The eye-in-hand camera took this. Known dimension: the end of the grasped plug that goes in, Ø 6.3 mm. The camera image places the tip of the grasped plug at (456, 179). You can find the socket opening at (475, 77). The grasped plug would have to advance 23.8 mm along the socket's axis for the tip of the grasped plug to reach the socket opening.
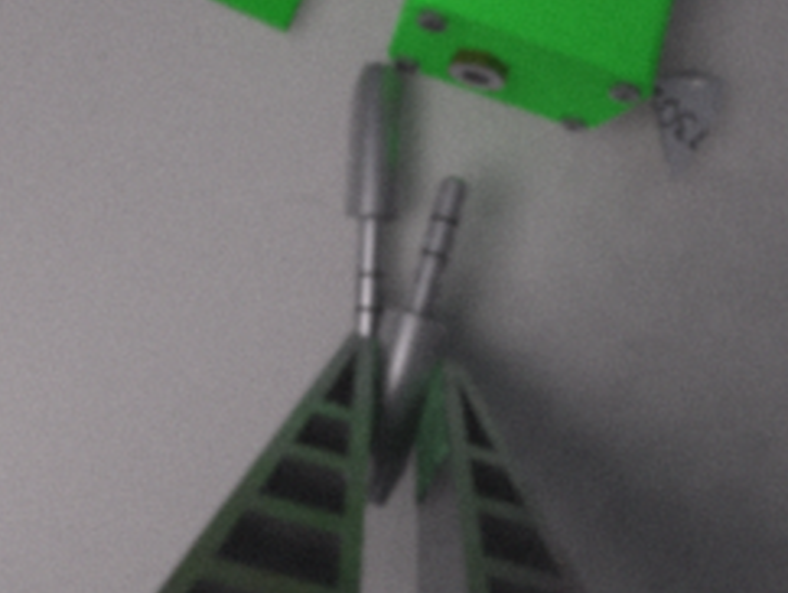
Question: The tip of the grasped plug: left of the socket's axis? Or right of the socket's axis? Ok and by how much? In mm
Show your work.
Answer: Tip at (456, 179), socket at (475, 77)
Gap along the axis ≈ 23.8 mm
Pushed straight in, it lands at (486, 79)
Its miss has a component of 10.1 px right
Scale that way ≈ 4.53 px/mm
Offset = 10.1 / 4.53 = 2.2 mm
Answer: Right, 2.2 mm
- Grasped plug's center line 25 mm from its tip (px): (423, 293)
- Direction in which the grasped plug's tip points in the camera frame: [0.28, -0.92, 0.25]
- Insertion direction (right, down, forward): [0.28, -0.93, 0.25]
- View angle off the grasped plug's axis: 76 degrees
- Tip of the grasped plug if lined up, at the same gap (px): (446, 177)
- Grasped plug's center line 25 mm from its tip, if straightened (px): (423, 293)
